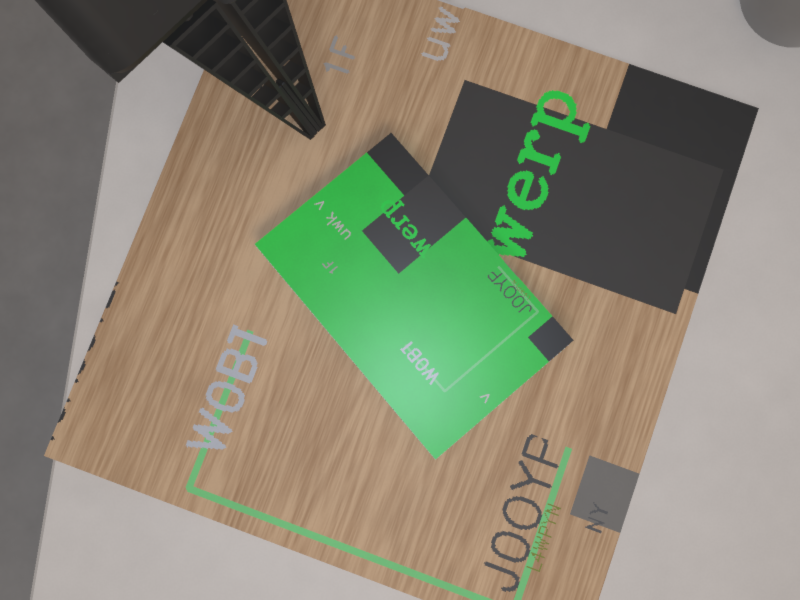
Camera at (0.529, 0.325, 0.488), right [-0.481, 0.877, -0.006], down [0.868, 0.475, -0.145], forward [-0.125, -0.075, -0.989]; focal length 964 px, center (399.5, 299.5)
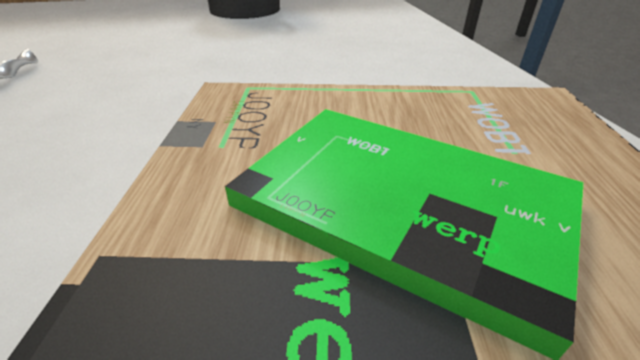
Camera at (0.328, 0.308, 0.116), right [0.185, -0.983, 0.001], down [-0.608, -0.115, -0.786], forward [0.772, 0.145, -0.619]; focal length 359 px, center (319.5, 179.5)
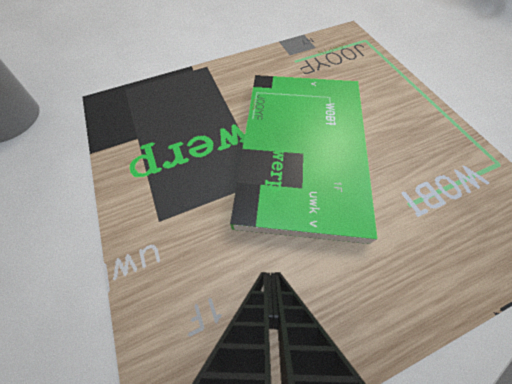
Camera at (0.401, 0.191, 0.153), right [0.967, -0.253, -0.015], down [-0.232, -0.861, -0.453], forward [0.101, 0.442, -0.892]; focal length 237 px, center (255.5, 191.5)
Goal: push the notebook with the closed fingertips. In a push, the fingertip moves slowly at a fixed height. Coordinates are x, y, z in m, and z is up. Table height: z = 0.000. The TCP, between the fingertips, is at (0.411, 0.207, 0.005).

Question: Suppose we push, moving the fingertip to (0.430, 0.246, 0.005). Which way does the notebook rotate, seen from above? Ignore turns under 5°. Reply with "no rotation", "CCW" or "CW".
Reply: no rotation

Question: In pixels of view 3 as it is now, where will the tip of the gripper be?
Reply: (280, 210)
